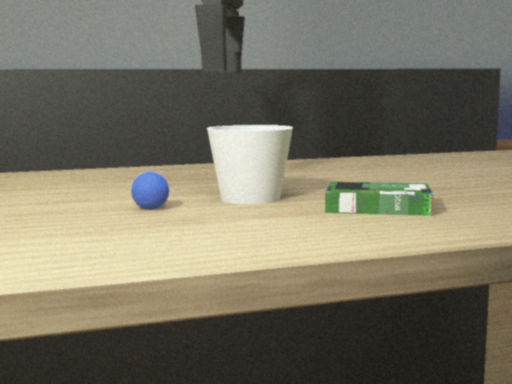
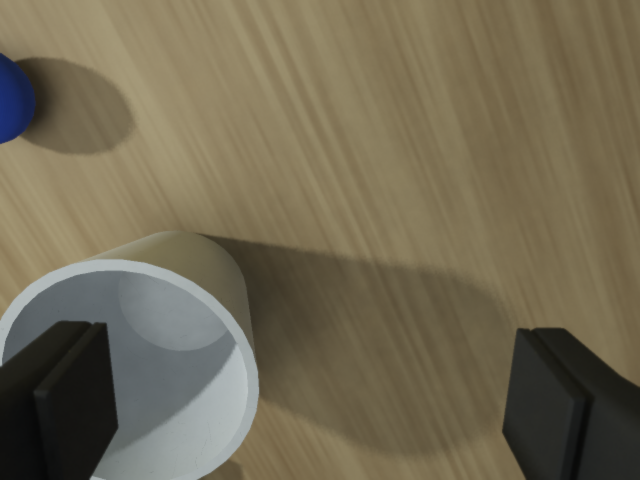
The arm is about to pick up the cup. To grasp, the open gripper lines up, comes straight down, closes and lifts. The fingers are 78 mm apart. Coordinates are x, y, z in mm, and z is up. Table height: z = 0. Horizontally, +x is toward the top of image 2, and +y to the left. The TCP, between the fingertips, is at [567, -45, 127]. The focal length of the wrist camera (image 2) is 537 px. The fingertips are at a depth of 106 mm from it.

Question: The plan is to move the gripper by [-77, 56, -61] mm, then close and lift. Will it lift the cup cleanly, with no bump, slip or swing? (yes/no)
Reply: no

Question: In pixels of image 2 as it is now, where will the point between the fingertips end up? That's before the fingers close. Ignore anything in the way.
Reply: [153, 474]

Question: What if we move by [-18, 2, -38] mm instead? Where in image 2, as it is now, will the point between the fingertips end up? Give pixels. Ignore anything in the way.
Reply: [306, 361]

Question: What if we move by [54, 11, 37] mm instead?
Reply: [196, 111]
